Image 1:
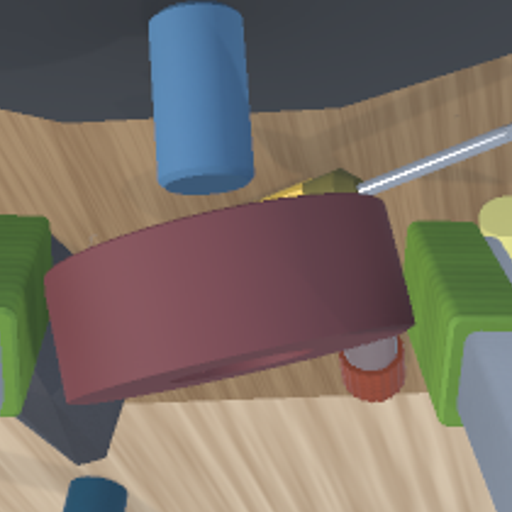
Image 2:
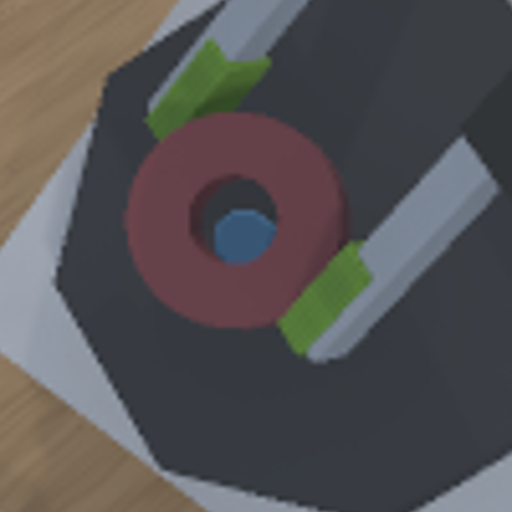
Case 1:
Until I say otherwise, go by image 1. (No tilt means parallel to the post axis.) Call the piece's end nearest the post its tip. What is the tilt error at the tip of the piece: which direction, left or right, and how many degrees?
Left, 8.8°
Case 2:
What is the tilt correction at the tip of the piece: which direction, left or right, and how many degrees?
Right, 8.8°
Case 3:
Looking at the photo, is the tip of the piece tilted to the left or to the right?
To the left.
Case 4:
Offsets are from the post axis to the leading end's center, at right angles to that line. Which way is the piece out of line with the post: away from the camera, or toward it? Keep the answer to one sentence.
It is out of line toward the camera.
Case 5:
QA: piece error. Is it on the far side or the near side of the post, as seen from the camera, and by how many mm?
Near side, 3 mm
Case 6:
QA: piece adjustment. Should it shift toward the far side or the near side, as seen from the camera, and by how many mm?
Far side, 3 mm
